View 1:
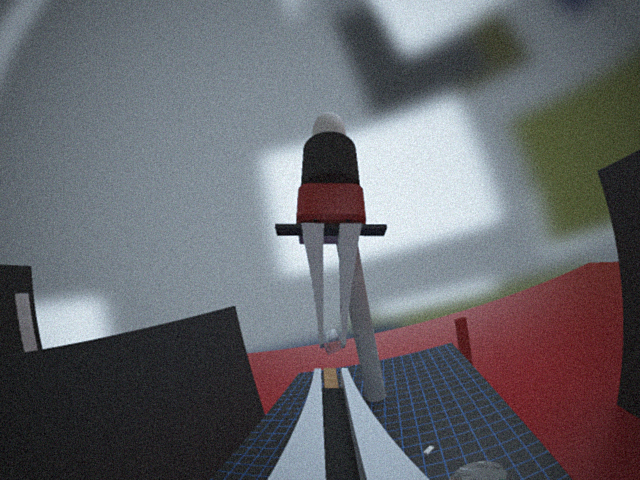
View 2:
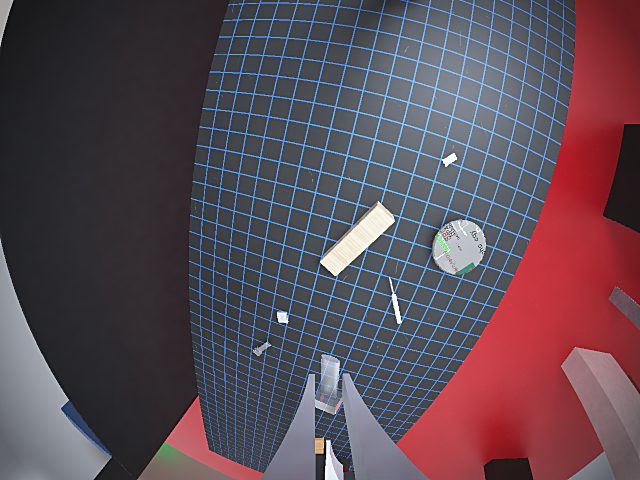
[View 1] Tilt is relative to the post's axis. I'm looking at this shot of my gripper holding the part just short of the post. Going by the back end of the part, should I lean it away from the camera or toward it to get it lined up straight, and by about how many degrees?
Toward the camera, 2.9°
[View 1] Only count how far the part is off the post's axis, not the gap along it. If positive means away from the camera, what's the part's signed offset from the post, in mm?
+4 mm
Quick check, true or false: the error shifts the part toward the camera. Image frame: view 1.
False
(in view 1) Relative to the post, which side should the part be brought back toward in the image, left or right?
Left
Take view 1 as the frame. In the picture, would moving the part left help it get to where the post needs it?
Yes
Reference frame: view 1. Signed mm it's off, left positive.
-5 mm
